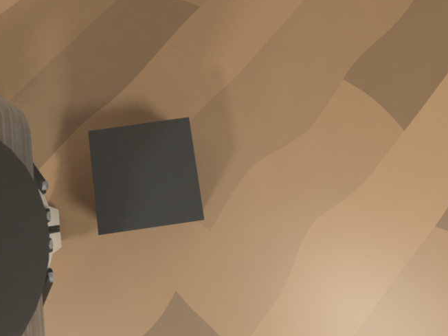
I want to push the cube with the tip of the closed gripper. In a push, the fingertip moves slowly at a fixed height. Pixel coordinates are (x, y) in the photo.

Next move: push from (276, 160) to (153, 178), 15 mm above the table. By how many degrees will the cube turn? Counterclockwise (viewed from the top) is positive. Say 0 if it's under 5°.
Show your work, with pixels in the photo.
In the photo, it goes mostly left.
The center of mass is at (149, 178).
The push's line passes through the center of mass.
Pushing left, through the center of mass, slides it with almost no turn.
Answer: 0
